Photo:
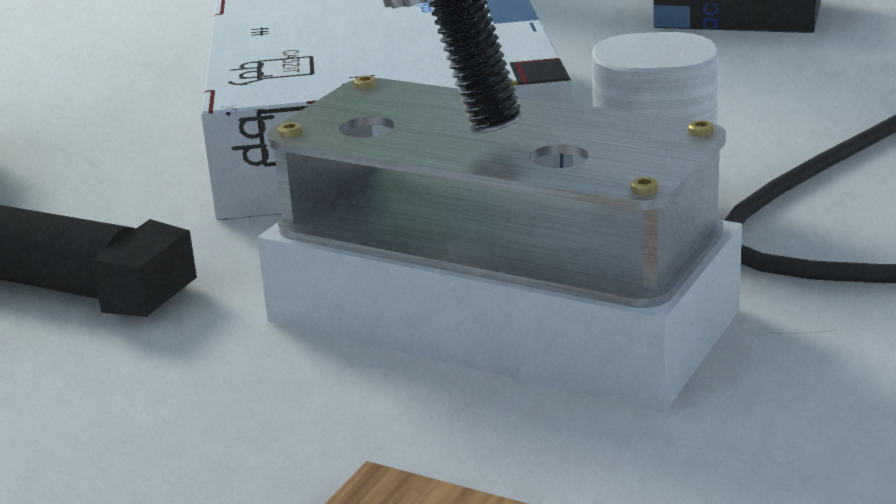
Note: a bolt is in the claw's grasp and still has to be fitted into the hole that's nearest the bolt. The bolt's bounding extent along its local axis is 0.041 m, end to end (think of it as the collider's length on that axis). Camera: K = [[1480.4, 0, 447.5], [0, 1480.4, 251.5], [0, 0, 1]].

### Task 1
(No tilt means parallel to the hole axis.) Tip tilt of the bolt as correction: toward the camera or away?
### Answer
As correction, the tip should be tilted 6° away from the camera.
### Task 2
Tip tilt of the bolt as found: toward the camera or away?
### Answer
As found, the tip is tilted 6° toward the camera.
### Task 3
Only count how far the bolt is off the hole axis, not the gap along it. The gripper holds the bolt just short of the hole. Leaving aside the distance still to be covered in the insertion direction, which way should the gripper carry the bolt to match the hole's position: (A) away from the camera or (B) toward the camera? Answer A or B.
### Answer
B
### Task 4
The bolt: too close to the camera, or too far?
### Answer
Too far
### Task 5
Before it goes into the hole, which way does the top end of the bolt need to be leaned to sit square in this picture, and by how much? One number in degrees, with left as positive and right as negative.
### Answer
-15°
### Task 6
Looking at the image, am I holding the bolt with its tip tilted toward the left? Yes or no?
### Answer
No
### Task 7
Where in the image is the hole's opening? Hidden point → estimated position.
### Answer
x=558, y=156
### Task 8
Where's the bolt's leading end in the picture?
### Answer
x=496, y=123
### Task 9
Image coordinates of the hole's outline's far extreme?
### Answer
x=557, y=144
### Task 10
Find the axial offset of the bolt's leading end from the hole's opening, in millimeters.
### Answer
5.6 mm
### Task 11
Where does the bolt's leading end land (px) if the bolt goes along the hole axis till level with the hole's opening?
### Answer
x=497, y=148
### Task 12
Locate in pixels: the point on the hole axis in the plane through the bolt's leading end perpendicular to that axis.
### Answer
x=558, y=130
